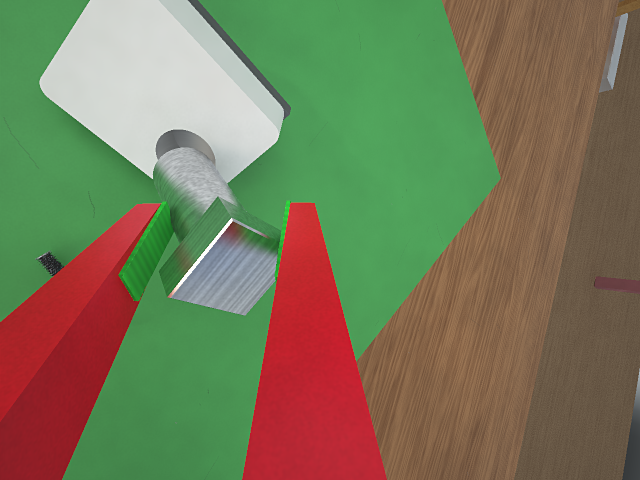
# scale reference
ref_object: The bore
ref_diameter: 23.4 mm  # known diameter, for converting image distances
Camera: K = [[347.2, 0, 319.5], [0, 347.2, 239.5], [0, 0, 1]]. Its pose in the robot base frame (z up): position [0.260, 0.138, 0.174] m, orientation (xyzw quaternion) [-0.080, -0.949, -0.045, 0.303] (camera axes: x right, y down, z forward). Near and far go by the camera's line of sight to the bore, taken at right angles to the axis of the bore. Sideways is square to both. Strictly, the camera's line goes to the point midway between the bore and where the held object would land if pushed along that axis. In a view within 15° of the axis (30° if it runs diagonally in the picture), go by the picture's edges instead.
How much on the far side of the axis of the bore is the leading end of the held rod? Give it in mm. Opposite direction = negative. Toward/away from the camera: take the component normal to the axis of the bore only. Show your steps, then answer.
Tip at (184, 173), bore at (185, 157)
Gap along the axis ≈ 9.4 mm
Pushed straight in, it lands at (191, 162)
Its miss has a component of 1.1 px farther from the camera
Scale that way ≈ 2.07 px/mm
Offset = 1.1 / 2.07 = 0.5 mm
Final answer: +0.5

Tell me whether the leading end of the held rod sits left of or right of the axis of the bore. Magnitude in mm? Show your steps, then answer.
Tip at (184, 173), bore at (185, 157)
Gap along the axis ≈ 9.4 mm
Pushed straight in, it lands at (191, 162)
Its miss has a component of 7.2 px right
Scale that way ≈ 2.72 px/mm
Offset = 7.2 / 2.72 = 2.6 mm
Final answer: 2.6 mm right

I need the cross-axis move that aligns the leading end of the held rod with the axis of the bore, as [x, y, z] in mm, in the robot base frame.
[1.8, -2.0, 0.0]

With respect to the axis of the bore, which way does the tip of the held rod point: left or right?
Left

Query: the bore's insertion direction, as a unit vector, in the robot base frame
[-0.56, -0.52, -0.64]

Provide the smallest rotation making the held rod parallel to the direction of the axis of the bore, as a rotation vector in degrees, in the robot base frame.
[-5, 26, -16]

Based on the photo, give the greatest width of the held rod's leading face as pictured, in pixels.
55

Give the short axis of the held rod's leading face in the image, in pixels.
47

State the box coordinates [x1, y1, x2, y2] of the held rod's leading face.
[155, 149, 210, 196]

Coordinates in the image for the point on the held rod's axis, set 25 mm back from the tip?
(202, 207)

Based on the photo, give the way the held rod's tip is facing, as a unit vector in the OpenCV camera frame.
[-0.50, -0.58, 0.64]

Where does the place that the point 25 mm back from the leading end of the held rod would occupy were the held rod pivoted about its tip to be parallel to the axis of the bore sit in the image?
(160, 211)
